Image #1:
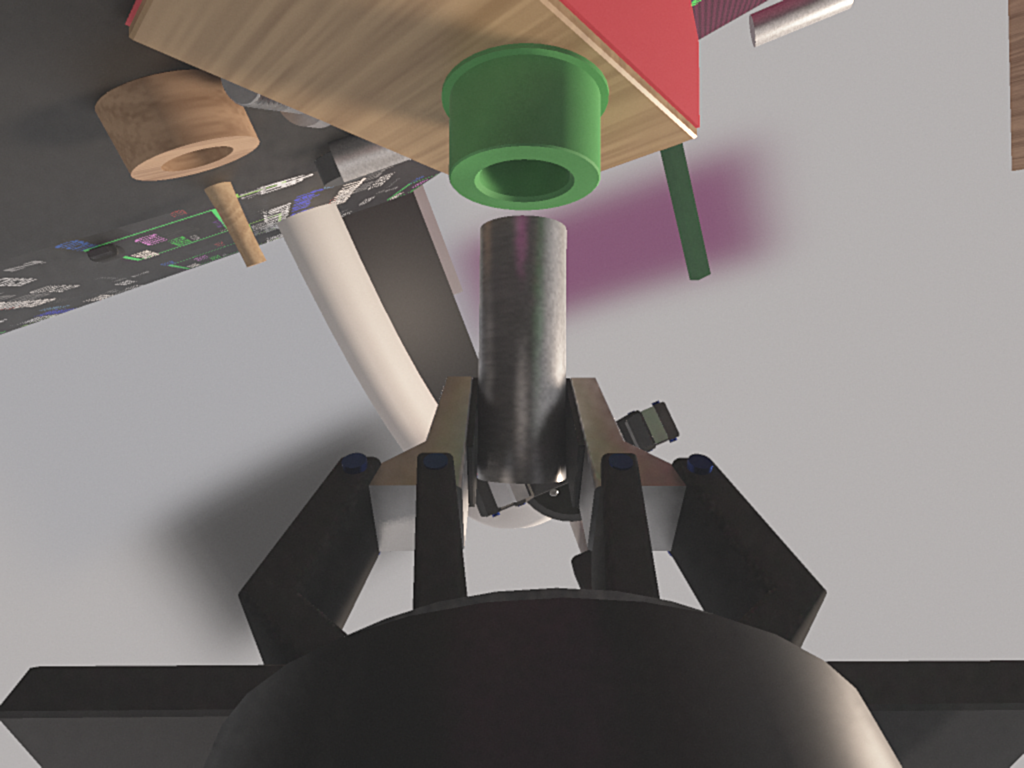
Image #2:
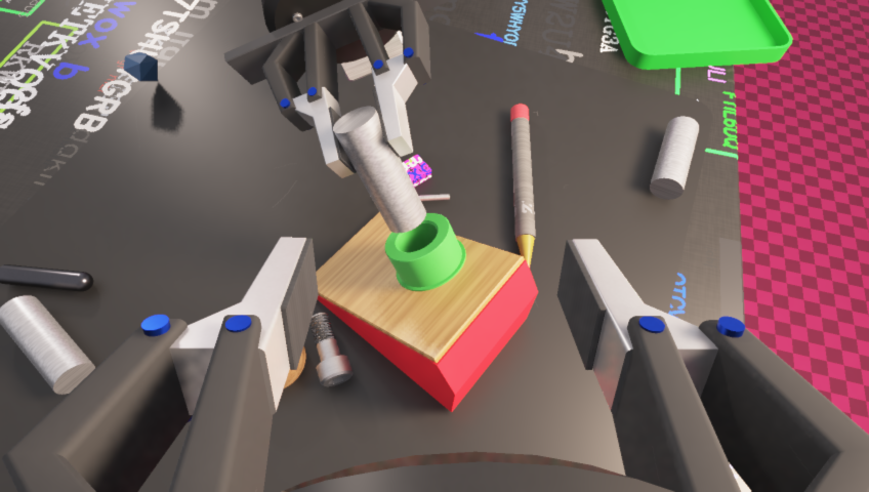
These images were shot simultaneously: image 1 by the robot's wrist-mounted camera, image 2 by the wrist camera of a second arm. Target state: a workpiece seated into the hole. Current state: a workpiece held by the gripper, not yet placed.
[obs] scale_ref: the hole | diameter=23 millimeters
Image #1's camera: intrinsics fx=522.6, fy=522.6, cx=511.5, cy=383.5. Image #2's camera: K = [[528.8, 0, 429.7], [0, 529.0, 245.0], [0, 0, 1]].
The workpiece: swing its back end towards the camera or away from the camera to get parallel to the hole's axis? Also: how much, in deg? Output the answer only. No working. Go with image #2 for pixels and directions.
0°
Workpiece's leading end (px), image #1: (523, 230)
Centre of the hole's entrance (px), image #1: (524, 182)
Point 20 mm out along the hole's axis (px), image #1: (524, 261)
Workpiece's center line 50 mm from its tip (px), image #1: (521, 430)
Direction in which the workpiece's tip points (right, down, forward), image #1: [0.01, -1.00, 0.04]
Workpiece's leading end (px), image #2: (407, 219)
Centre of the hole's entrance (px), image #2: (416, 236)
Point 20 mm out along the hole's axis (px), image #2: (401, 208)
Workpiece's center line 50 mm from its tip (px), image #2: (365, 140)
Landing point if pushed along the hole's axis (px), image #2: (415, 236)
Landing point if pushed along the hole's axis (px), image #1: (523, 182)
